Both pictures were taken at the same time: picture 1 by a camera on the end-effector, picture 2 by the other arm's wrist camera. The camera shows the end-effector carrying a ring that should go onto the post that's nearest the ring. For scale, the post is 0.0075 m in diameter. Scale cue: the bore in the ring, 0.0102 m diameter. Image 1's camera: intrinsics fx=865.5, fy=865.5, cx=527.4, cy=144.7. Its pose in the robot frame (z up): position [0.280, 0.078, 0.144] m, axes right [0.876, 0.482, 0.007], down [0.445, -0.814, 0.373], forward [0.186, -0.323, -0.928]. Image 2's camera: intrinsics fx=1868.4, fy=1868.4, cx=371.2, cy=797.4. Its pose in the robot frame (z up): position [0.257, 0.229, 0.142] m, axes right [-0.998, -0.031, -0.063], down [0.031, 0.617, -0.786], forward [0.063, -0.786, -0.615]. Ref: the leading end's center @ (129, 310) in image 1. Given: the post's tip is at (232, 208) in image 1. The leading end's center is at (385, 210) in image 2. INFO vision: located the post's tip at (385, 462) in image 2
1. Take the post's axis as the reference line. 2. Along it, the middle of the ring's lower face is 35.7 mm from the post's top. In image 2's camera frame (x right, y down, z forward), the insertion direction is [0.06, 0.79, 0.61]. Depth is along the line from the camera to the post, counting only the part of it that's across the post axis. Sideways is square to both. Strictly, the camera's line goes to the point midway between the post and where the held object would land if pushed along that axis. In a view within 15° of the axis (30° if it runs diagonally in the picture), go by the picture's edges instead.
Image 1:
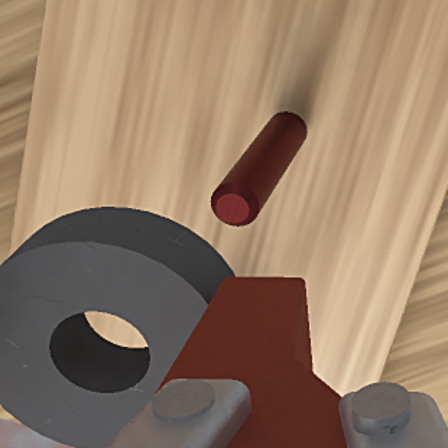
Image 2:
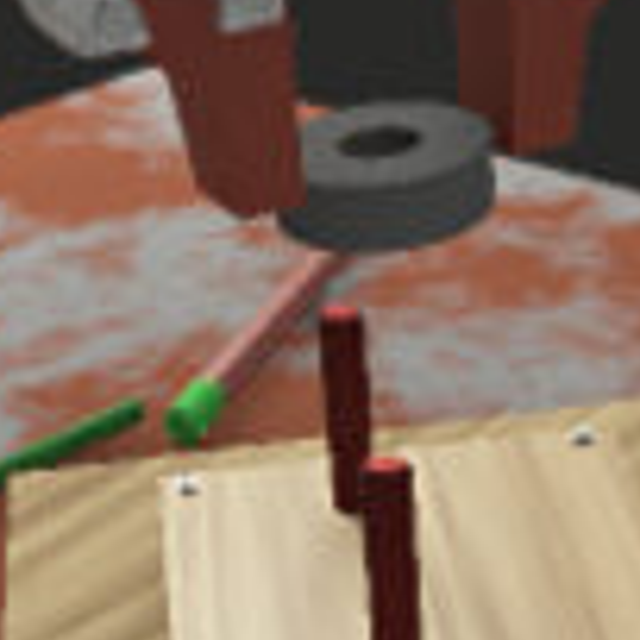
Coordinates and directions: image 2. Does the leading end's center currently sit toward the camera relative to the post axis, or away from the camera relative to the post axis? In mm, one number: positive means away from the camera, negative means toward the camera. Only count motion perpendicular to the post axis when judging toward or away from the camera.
-4.3
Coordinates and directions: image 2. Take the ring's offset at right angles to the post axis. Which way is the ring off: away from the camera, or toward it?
toward
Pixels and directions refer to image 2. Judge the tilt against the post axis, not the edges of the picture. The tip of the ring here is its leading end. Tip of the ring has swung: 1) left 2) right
2
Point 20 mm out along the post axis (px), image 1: (185, 275)
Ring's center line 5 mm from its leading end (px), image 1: (112, 335)
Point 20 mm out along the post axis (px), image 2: (375, 321)
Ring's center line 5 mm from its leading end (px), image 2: (381, 169)
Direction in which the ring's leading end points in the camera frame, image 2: [0.10, 0.77, 0.63]
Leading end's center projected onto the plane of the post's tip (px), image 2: (401, 477)
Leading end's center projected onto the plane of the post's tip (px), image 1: (228, 180)
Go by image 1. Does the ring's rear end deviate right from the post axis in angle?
Yes
